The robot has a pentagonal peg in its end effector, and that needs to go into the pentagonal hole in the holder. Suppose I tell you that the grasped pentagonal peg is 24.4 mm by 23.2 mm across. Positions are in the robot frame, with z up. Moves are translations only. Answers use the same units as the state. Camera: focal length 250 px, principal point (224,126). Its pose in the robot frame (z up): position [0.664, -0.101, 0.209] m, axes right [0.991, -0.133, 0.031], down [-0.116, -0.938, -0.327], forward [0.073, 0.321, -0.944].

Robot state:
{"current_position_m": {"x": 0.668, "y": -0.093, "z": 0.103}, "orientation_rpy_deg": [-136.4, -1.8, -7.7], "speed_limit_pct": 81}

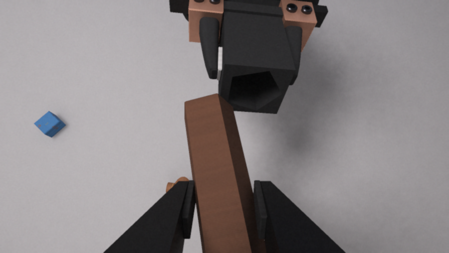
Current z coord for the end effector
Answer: 0.103 m
